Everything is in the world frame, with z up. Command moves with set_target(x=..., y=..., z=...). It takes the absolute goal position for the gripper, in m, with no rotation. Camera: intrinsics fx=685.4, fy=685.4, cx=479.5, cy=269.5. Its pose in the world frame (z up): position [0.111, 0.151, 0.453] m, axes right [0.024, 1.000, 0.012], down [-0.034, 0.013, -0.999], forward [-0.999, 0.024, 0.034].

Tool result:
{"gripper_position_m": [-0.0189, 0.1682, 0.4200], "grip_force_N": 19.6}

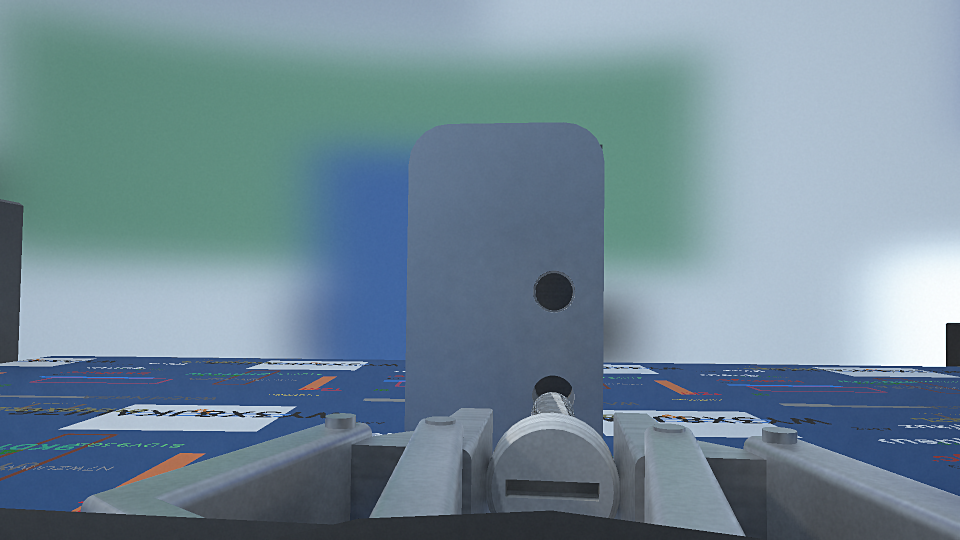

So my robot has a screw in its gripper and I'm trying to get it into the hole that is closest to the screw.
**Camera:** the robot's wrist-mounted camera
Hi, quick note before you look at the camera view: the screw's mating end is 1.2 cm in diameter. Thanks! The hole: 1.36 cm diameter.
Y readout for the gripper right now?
0.1682
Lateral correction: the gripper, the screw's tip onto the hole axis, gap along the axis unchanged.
set_target(x=-0.0189, y=0.1683, z=0.4199)
